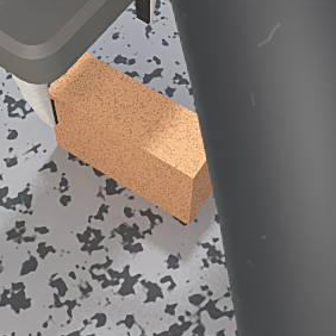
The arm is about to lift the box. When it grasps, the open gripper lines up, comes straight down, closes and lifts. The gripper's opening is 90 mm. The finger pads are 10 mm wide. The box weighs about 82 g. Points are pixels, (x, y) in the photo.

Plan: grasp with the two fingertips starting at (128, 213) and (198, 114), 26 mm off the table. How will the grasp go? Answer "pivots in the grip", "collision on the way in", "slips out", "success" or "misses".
success
